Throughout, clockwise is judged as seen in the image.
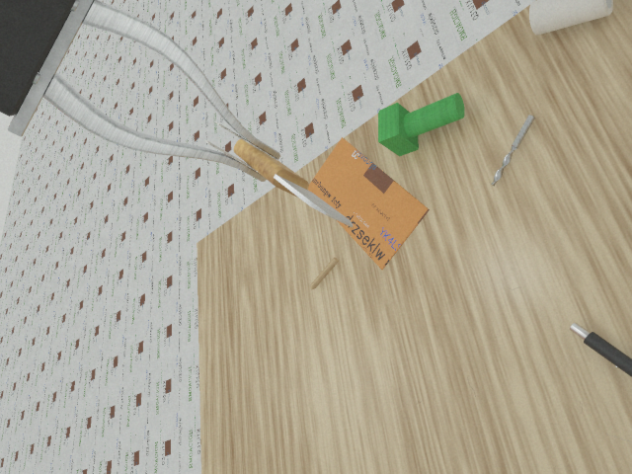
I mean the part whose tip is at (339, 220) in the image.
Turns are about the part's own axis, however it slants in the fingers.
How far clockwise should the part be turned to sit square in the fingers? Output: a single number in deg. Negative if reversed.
3
